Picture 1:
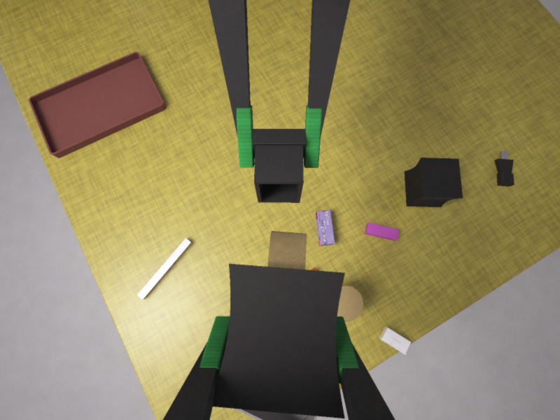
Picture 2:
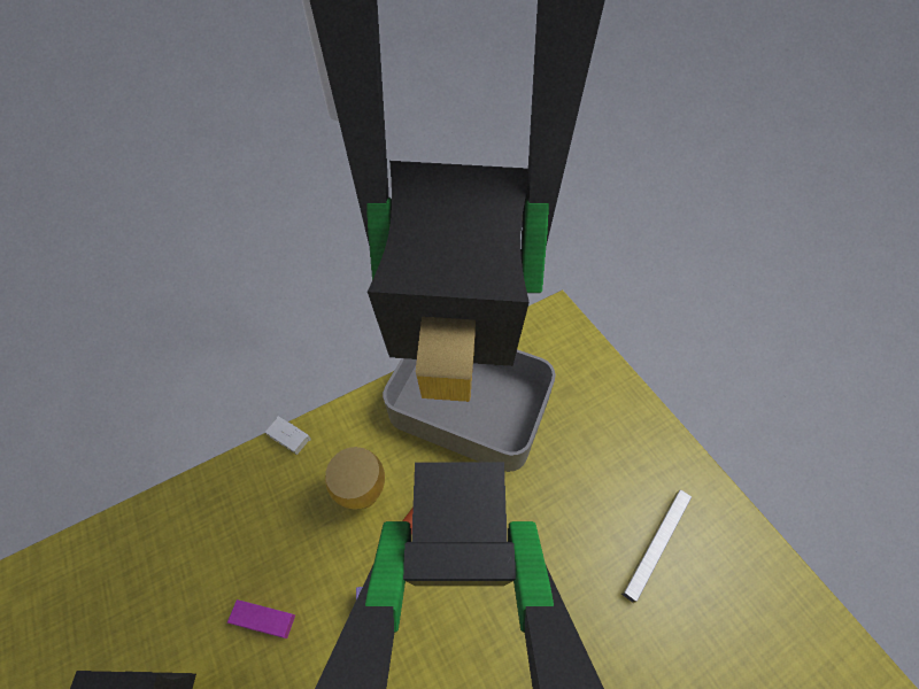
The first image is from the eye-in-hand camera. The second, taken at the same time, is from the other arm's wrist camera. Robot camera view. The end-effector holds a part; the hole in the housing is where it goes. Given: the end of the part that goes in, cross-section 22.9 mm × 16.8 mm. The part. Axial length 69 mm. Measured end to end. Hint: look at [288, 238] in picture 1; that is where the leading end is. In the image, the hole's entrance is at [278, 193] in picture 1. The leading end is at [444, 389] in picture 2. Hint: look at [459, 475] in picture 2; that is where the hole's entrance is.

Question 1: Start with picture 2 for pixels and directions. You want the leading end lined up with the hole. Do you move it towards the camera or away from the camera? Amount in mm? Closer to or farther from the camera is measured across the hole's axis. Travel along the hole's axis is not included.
Away, 4.2 mm
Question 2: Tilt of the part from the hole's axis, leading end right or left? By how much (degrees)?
Left, 4°
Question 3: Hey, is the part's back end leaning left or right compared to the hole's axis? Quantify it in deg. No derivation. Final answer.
Right, 4°
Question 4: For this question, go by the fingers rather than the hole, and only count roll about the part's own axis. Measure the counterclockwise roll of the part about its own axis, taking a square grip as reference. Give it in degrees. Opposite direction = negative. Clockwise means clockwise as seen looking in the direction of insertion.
0
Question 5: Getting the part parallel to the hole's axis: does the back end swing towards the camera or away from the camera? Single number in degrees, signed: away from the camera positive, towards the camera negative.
+4
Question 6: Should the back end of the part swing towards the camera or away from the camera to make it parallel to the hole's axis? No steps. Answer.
Away
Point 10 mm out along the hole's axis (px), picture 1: [278, 211]
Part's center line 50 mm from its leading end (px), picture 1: [280, 348]
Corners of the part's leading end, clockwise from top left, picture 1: [271, 230], [305, 233], [302, 245], [272, 243]
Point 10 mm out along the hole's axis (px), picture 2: [459, 442]
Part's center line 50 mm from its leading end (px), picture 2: [456, 256]
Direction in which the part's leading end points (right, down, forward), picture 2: [-0.08, 0.91, -0.40]
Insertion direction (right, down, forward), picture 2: [0.00, 0.89, -0.46]
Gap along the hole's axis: 25.8 mm
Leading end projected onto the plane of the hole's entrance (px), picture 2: [443, 471]
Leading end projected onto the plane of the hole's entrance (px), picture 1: [287, 190]
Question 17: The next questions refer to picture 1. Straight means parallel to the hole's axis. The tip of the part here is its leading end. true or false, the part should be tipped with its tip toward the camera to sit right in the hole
true
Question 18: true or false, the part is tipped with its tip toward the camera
false
